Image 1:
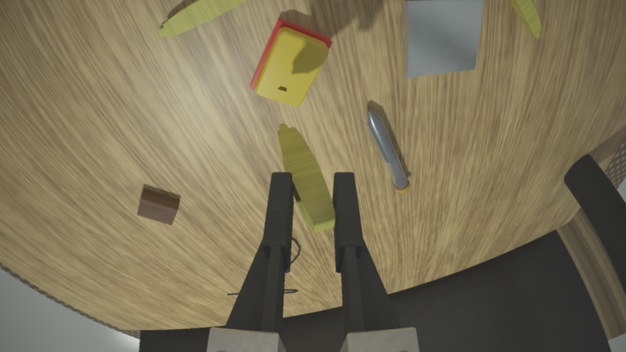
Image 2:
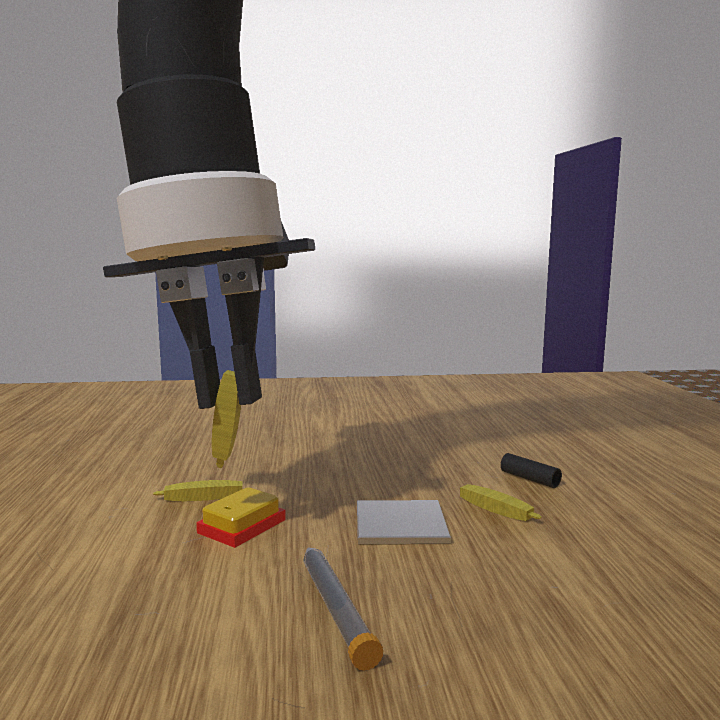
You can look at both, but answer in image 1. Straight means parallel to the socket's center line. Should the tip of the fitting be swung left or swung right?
It should be swung right.
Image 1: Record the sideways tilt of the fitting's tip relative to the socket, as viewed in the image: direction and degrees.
Left, 11°
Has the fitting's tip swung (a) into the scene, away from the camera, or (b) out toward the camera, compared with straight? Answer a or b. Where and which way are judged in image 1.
b
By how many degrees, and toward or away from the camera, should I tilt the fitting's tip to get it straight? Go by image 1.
5 degrees, away from the camera.
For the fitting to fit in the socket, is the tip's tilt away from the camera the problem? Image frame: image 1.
No
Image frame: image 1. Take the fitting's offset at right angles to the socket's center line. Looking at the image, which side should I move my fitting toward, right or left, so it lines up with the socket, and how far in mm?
Right, 2 mm
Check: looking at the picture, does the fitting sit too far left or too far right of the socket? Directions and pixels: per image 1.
Too far left
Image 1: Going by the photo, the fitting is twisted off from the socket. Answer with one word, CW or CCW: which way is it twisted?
CCW
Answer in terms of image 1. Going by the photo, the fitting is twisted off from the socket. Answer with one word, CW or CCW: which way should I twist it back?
CW
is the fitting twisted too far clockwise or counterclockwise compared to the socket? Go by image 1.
counterclockwise
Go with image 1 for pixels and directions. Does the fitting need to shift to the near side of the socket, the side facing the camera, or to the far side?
near
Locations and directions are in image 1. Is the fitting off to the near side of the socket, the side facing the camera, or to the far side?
far
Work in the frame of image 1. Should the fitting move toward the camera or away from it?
toward
